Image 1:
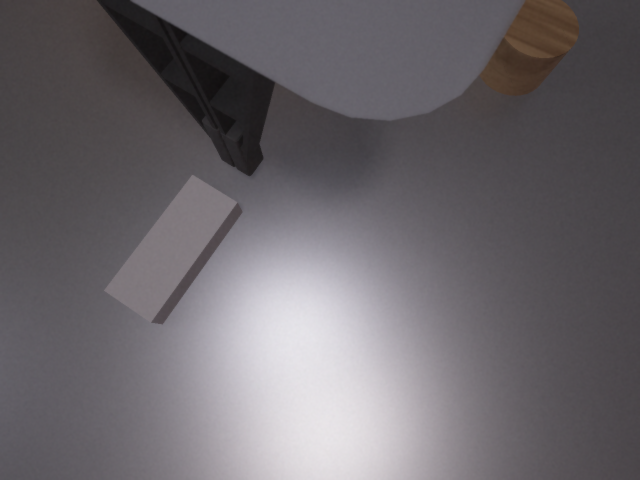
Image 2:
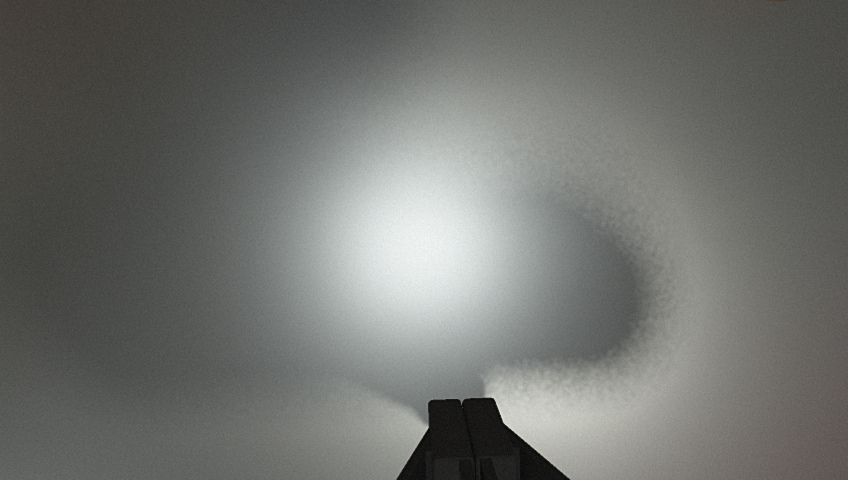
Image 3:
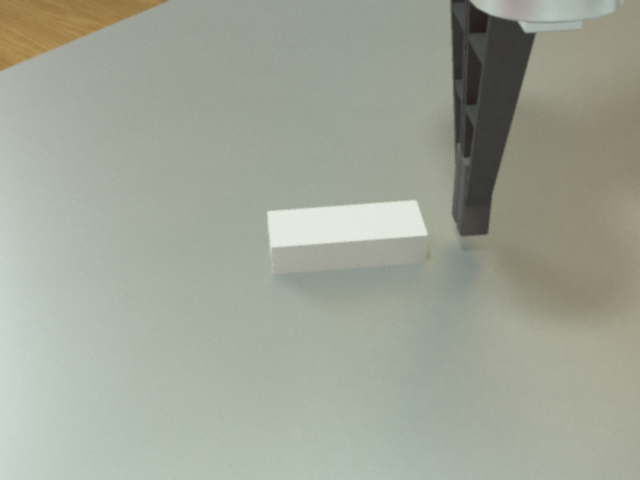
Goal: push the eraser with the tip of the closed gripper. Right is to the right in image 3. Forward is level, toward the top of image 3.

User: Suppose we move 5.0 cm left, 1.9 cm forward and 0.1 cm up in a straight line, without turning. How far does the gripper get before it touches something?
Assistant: About 1.6 cm
